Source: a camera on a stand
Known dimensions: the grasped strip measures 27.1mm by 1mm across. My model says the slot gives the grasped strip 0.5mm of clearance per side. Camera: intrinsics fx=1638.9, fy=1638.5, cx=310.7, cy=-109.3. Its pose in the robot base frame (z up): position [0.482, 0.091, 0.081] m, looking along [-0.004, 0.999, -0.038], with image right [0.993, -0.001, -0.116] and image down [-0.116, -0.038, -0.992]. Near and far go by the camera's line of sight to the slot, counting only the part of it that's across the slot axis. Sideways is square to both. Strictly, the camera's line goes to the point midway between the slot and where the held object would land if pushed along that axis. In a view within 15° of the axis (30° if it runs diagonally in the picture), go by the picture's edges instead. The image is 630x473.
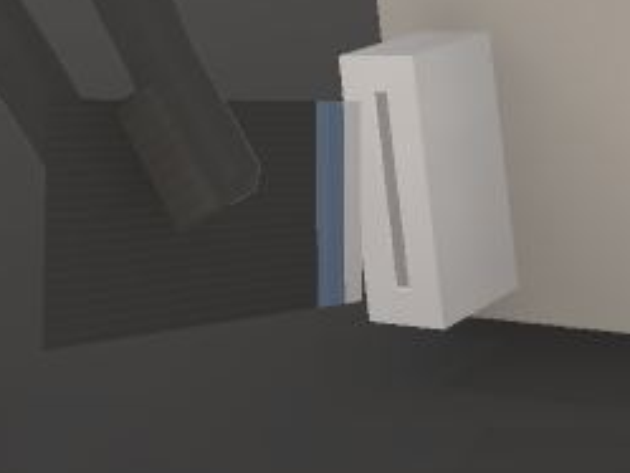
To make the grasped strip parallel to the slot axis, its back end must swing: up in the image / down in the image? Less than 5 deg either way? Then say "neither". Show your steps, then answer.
Leading end at (358, 200)
50 mm back along its center line: (106, 219)
If it were straight, that would be at (101, 309)
The difference has a component of 81.3 px up in the image
At about 8.87 px/mm, that's 81.3 / 8.87 = 9.2 mm
Its back end leans asin(9.2 / 50) = 11° that way, so its leading end points down in the image
So: down
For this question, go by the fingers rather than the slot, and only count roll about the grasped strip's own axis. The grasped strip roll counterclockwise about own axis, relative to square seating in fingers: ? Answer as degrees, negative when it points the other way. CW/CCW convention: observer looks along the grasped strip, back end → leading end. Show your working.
Across its leading end, its midline runs from (357, 103) to (358, 299)
Square in the fingers, that would run from (324, 112) to (393, 292)
So it's rolled about 25° clockwise
So: -25
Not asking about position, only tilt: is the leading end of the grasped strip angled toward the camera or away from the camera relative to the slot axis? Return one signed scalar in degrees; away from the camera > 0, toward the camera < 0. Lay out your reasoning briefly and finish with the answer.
Leading end at (358, 200)
50 mm back along its center line: (106, 219)
If it were straight, that would be at (101, 309)
The difference has a component of 29.2 px toward the camera
At about 5.95 px/mm, that's 29.2 / 5.95 = 4.9 mm
Its back end leans asin(4.9 / 50) = 6° that way, so its leading end points away from the camera
So: 6
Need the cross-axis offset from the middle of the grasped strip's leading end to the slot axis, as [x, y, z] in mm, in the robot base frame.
[-0.5, 0.4, -0.9]
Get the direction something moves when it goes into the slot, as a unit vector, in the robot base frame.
[0.61, 0.79, 0.00]
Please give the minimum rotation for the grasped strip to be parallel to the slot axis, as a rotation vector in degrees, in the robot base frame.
[9, -7, -2]
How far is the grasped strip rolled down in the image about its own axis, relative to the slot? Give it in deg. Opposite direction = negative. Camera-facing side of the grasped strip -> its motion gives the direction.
-1
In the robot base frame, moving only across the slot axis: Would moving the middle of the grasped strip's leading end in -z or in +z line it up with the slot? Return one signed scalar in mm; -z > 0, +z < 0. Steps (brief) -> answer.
Move down in the image ≈ 0.6 mm, along [0.28, -0.22, -0.93]
Move away from the camera ≈ 0.9 mm, along [-0.74, 0.57, -0.36]
z: 0.6 × -0.93 + 0.9 × -0.36 = -0.9 mm
So: 0.9
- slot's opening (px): (390, 190)
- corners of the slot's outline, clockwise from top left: (373, 93), (385, 93), (407, 288), (396, 287)
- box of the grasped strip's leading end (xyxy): [354, 102, 361, 299]
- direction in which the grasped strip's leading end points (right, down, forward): [0.60, 0.11, 0.79]
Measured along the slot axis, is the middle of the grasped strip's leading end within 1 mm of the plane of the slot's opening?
no
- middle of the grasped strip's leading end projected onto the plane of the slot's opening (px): (393, 185)
